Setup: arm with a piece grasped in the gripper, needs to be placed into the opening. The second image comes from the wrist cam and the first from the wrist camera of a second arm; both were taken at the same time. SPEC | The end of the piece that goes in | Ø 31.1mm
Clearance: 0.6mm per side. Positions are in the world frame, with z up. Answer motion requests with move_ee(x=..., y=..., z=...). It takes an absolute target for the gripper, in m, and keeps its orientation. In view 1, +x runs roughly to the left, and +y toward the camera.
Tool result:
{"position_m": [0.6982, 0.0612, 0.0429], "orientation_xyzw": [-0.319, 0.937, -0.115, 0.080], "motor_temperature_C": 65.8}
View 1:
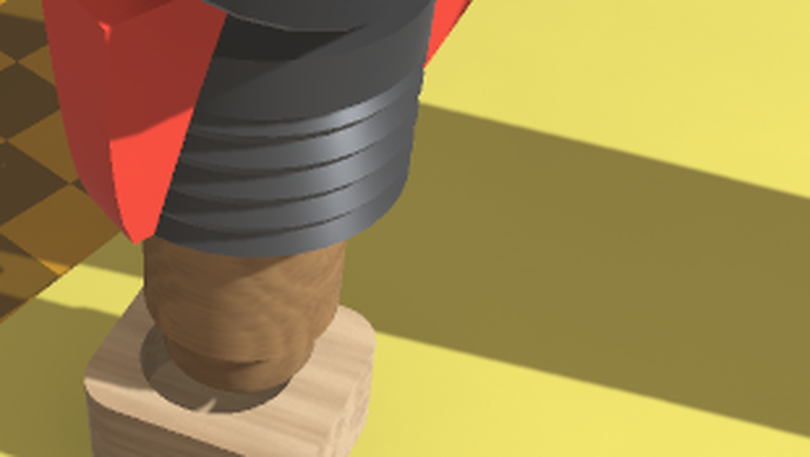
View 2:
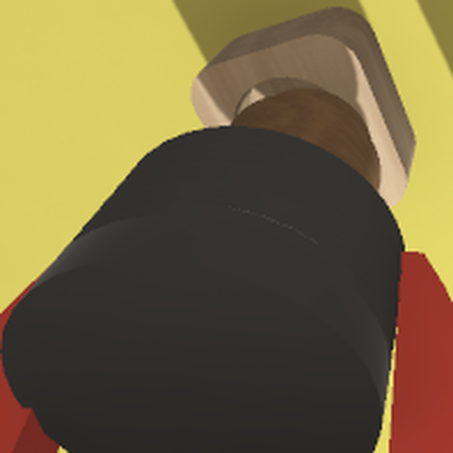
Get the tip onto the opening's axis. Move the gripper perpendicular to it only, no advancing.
move_ee(x=0.7027, y=0.0642, z=0.0429)
